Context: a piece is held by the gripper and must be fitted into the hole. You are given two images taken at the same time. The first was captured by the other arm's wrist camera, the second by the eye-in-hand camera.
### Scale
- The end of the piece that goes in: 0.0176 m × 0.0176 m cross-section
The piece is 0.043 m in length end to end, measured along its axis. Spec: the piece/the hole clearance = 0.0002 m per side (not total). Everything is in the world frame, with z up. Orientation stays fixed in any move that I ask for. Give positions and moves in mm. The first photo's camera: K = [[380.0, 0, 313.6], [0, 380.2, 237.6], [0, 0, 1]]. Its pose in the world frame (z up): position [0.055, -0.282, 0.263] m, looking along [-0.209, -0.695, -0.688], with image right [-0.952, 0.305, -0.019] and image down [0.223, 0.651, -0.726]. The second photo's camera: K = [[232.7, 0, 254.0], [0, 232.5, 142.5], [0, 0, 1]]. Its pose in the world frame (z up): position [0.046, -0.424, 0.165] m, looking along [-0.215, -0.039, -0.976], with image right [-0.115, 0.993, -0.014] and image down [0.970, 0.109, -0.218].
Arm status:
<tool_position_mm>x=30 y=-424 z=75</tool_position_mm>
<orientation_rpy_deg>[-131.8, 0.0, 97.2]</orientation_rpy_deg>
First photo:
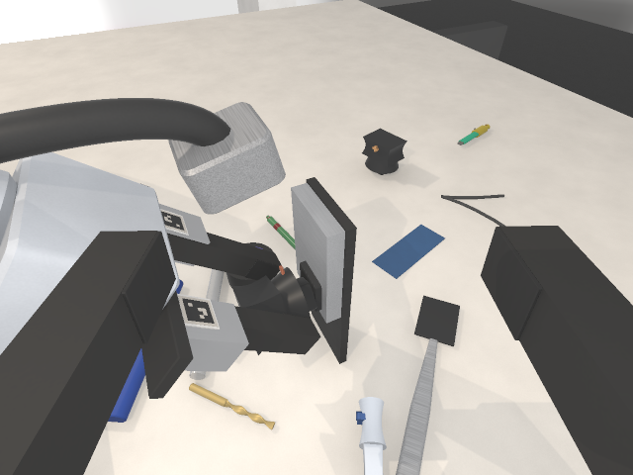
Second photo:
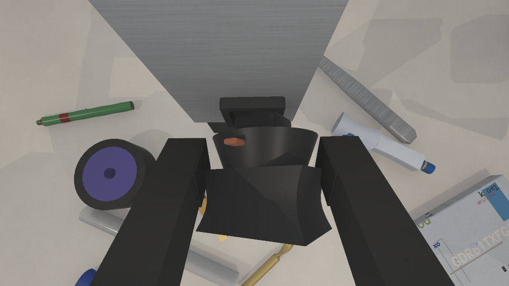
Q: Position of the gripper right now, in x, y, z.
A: x=30 y=-424 z=75
